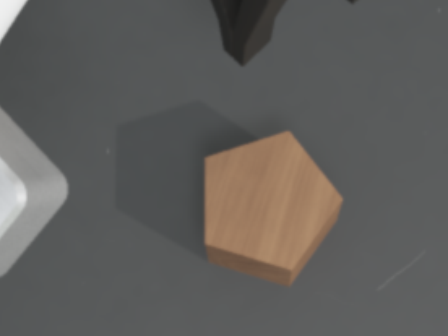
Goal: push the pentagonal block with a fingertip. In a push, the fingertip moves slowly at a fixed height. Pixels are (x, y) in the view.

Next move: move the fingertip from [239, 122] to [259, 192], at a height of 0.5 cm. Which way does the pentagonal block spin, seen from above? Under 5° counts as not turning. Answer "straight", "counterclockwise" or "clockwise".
straight
